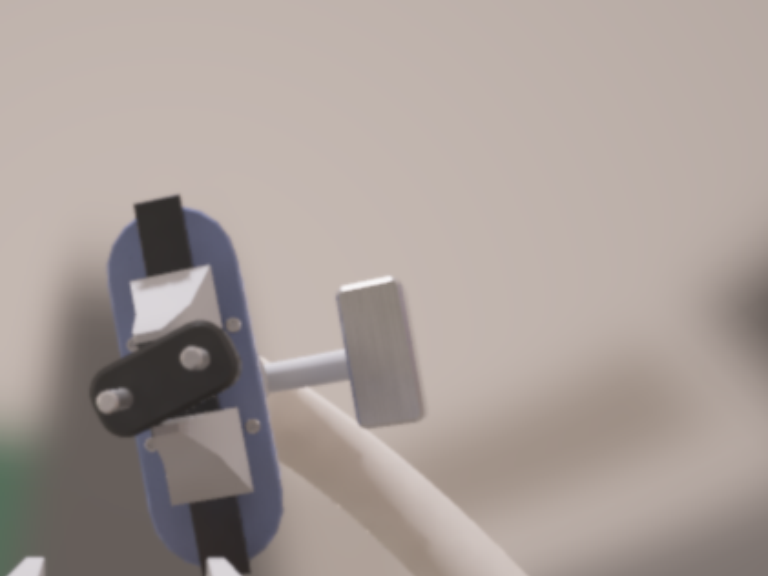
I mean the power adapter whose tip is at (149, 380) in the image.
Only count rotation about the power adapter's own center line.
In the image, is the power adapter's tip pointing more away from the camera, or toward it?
Toward
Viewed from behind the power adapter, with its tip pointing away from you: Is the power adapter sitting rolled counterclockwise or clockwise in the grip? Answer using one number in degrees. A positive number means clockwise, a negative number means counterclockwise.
17
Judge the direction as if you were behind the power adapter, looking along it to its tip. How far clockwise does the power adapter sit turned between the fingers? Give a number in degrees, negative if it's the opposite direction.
17
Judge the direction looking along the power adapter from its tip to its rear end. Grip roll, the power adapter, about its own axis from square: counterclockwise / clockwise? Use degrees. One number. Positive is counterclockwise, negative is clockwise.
17
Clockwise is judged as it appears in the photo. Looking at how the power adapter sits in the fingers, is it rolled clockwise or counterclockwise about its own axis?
Counterclockwise
